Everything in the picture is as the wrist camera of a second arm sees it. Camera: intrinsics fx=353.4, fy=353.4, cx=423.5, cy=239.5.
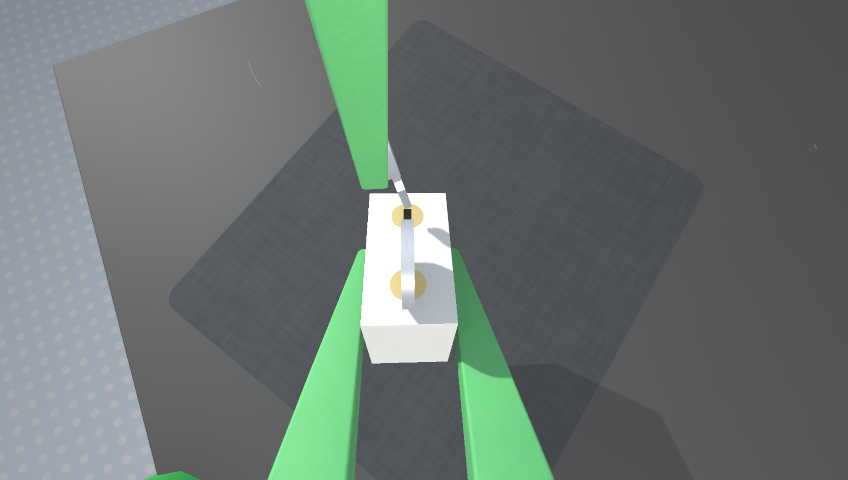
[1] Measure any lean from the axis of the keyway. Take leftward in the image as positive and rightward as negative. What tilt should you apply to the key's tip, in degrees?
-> 10.1°
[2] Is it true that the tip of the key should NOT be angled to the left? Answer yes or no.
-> no
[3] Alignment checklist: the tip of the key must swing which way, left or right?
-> left
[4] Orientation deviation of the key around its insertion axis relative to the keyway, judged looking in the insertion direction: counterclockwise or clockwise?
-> counterclockwise
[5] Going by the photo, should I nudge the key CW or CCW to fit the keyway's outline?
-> Nudge it 14.9° CW.
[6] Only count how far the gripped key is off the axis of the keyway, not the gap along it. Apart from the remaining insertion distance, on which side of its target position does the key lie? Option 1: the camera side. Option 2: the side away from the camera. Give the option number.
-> 1
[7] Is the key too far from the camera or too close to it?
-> Too close to the camera, by 2.0 mm.
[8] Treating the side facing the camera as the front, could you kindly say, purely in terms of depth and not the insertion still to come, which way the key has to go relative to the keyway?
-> Toward the back
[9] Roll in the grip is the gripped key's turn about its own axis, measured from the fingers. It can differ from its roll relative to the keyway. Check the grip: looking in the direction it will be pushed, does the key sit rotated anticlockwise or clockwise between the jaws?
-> It sits rotated anticlockwise between the jaws.
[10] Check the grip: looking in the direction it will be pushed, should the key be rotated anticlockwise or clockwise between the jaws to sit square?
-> It should be rotated clockwise between the jaws.
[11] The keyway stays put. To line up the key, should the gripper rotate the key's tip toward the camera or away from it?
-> Rotate the tip 13.6° toward the camera.
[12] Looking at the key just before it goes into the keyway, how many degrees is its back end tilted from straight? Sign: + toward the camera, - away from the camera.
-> +13.6°
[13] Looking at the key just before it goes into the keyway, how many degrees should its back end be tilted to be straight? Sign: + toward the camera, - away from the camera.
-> -13.6°
